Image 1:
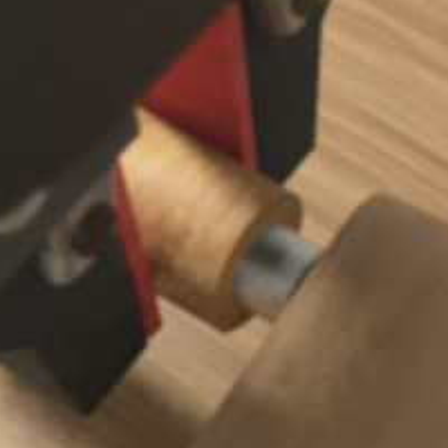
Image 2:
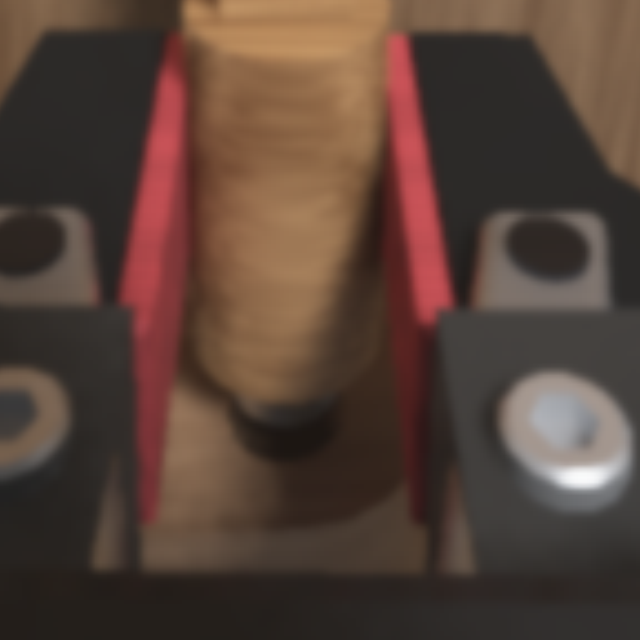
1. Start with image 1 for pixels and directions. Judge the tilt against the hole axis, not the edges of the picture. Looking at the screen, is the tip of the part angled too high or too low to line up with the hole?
Too low
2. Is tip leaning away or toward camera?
toward
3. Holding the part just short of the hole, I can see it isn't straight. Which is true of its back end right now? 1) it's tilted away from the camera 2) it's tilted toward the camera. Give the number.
1
